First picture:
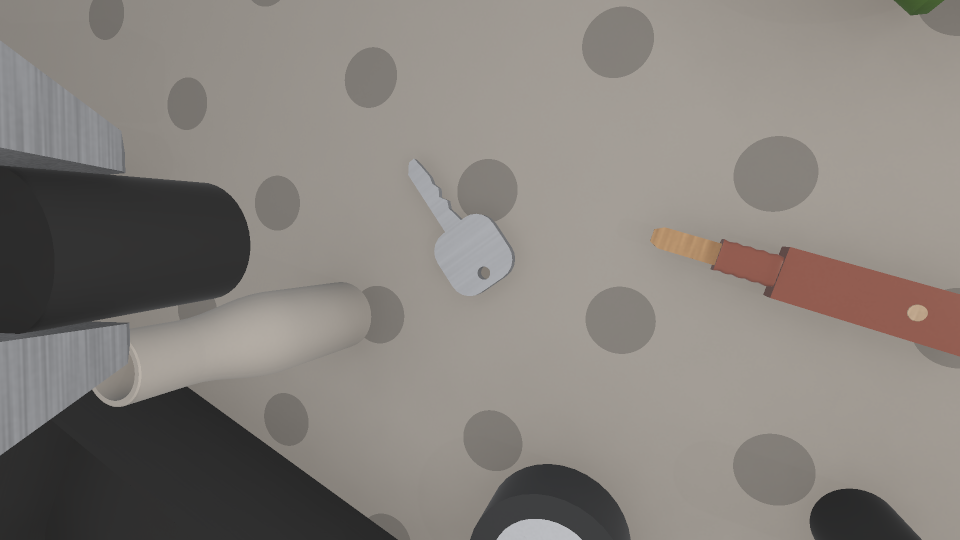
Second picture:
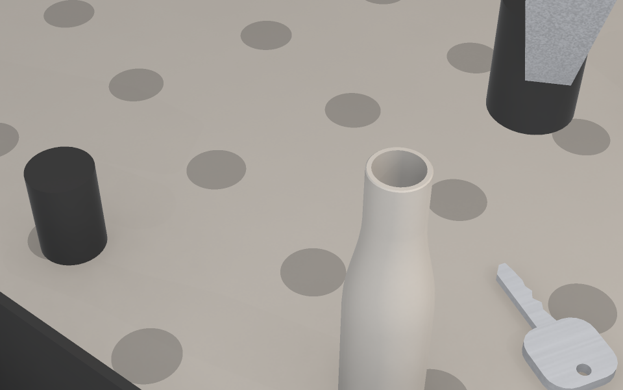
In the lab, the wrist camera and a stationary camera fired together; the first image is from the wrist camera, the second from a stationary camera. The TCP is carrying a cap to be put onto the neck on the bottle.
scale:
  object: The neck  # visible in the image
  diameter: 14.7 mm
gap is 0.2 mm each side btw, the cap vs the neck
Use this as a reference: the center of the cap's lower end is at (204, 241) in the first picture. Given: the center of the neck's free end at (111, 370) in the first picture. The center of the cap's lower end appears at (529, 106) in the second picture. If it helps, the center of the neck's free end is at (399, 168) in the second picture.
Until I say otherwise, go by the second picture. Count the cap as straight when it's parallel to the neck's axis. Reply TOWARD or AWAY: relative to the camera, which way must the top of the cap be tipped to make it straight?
AWAY
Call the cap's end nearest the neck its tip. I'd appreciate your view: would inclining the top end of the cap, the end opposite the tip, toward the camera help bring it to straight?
No
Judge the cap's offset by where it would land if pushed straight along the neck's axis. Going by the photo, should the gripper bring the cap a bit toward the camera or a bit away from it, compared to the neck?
A bit toward the camera, 24.6 mm.
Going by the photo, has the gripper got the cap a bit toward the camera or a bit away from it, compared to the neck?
A bit away from the camera, 24.6 mm.
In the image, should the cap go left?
Yes
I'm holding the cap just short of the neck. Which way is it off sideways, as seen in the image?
Right.
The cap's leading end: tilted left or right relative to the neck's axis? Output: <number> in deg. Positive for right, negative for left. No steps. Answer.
0.0
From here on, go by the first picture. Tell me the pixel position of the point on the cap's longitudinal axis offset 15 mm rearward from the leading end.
(117, 245)
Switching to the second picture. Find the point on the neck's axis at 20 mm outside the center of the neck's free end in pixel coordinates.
(405, 93)
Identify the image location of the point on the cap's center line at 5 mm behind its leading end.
(533, 89)
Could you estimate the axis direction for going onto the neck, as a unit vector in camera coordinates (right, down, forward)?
[-0.01, 0.73, 0.68]
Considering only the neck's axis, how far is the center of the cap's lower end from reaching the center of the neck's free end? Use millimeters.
2.0 mm
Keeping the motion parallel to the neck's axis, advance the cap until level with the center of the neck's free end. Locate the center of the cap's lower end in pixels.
(528, 113)
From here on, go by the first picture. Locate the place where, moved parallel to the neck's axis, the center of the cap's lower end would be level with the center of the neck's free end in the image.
(214, 241)
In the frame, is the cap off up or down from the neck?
up
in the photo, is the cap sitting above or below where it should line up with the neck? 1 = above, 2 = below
1
